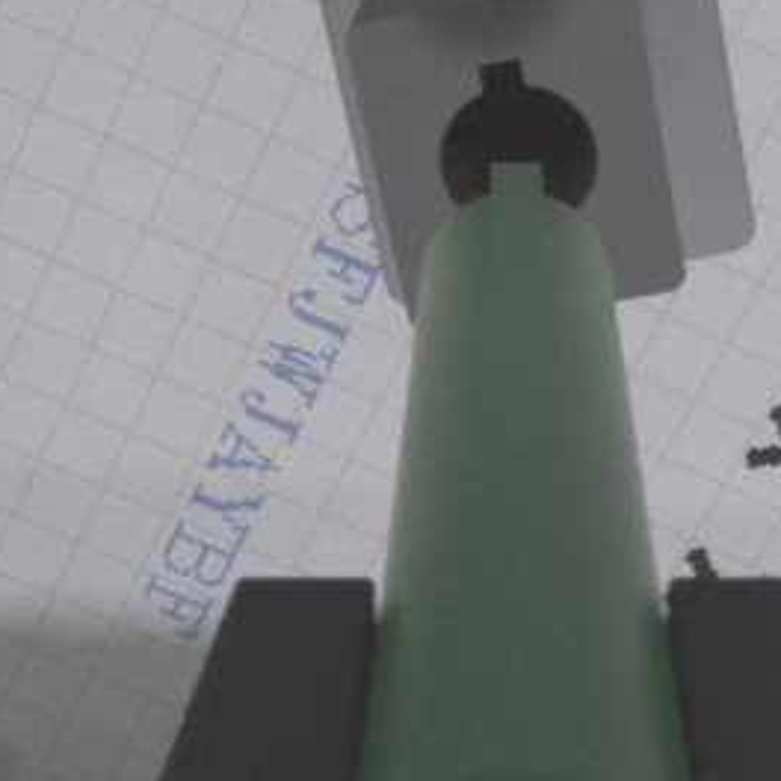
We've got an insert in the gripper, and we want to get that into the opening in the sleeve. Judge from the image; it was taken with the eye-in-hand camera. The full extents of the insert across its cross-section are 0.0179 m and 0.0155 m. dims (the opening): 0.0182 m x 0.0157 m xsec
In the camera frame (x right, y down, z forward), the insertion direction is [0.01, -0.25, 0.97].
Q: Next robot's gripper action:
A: Twist the insert 11° counterclockwise, as seen from its tail end. Then push it straight in.
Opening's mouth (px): (518, 160)
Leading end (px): (516, 280)
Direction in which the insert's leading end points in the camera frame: [0.00, -0.23, 0.97]
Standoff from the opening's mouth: 27 mm
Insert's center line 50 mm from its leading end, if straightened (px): (509, 700)
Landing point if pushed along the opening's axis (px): (517, 160)
